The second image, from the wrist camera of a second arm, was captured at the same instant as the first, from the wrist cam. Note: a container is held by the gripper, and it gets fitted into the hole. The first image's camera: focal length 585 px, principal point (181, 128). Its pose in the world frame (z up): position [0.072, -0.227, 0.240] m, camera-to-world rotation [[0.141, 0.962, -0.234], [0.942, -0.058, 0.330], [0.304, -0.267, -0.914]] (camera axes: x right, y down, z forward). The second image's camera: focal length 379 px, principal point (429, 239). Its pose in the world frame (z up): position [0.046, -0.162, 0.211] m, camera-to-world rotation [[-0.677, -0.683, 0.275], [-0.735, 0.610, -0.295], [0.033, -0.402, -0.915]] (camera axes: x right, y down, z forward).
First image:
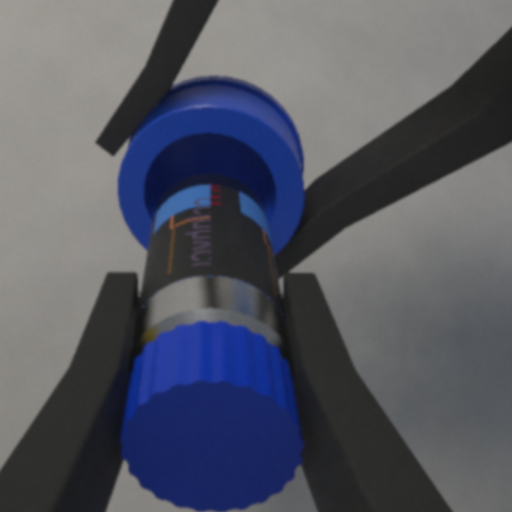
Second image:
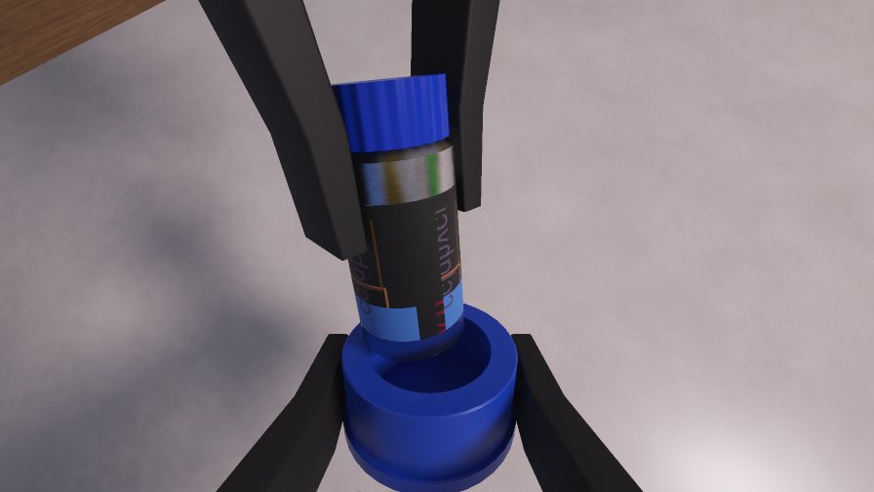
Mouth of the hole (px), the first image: (209, 195)
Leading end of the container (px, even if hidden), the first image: (209, 220)
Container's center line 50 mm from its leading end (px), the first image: (210, 376)
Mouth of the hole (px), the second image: (429, 345)
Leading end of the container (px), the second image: (414, 330)
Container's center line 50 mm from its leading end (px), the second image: (390, 147)
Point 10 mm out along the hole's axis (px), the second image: (429, 314)
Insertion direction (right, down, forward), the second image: [0.00, 0.91, 0.41]
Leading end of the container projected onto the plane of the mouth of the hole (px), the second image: (414, 334)
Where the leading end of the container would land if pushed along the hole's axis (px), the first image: (210, 218)

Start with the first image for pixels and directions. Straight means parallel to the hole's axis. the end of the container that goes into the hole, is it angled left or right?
left

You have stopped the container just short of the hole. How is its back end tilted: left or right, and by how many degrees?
Right, 4.3°

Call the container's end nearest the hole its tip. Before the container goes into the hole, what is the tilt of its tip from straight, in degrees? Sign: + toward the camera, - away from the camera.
+2.7°

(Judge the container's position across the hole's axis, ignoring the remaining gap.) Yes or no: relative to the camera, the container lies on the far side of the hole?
Yes

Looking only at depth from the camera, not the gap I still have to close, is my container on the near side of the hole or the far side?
It's on the far side.

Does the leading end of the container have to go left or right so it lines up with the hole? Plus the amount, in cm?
Left, 0.11 cm

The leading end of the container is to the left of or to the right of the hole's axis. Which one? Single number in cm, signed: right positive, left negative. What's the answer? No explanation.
+0.11

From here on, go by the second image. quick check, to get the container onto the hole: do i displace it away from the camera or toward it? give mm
toward the camera, 4.7 mm

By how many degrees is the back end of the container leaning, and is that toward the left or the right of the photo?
5.1°, toward the left.
